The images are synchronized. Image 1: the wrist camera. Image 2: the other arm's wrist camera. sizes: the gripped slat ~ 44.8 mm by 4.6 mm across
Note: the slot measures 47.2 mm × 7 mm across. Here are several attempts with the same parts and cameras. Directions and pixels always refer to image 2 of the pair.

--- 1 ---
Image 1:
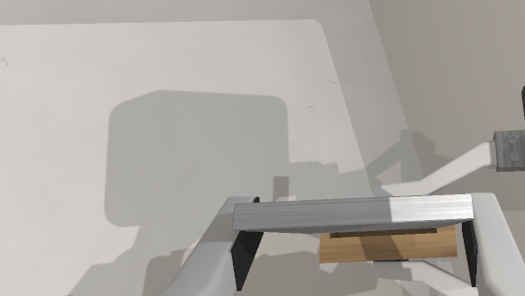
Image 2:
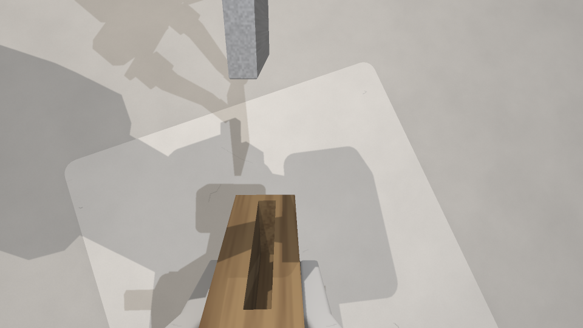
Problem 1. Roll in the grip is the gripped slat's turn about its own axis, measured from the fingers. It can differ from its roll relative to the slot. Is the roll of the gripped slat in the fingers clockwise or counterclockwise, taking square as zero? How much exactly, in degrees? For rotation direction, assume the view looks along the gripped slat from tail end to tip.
1.6° counterclockwise
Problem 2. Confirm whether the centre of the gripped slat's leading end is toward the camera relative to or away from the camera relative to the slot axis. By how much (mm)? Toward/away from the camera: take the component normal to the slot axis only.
0.2 mm away
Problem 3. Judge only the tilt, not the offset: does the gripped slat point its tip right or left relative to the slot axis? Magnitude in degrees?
0.1° right
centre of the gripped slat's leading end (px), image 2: (255, 63)
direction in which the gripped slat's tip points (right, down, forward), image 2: [-0.01, 0.90, 0.44]

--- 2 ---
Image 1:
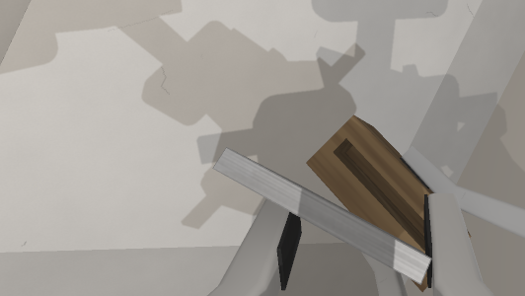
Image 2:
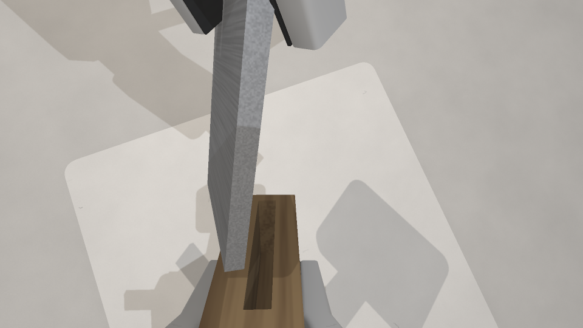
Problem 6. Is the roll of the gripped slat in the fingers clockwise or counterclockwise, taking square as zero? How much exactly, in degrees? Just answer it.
26.8° clockwise
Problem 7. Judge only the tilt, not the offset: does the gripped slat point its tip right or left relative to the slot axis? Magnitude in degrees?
8.9° left
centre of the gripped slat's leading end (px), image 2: (221, 217)
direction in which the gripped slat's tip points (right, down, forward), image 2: [-0.15, 0.92, 0.35]
